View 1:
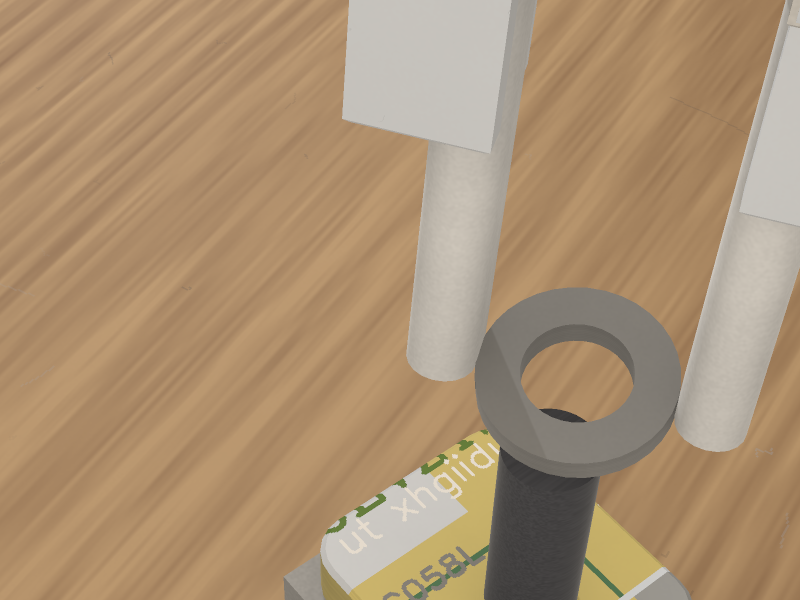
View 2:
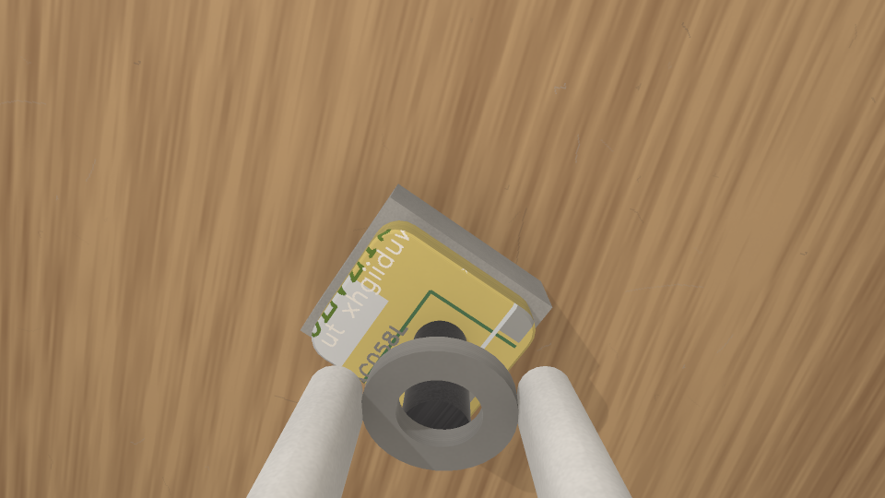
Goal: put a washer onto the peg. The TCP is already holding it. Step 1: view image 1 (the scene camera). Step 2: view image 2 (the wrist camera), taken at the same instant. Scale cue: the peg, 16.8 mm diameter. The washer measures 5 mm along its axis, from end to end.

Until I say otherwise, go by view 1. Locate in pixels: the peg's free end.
(551, 449)
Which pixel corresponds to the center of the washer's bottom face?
(576, 388)
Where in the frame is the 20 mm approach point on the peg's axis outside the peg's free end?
(563, 369)
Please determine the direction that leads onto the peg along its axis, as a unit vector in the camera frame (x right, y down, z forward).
[-0.02, 0.67, 0.74]
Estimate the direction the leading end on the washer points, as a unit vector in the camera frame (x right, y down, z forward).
[0.07, 0.55, 0.83]
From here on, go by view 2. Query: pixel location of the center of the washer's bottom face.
(440, 398)
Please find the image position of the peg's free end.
(435, 432)
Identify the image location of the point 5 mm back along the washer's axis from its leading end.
(439, 414)
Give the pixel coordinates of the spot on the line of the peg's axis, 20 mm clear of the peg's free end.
(431, 495)
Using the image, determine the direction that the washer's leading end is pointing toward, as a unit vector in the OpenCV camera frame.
[0.07, -0.45, 0.89]
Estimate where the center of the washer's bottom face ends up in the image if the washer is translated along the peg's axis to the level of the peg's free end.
(441, 390)
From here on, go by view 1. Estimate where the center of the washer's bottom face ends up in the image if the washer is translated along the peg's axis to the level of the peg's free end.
(574, 400)
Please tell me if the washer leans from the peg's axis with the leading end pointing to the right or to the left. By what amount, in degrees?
3.5° right
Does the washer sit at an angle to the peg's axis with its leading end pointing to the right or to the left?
Right
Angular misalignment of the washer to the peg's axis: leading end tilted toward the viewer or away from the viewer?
Away
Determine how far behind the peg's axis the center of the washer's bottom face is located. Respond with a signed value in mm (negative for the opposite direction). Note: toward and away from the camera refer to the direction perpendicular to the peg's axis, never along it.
10.9
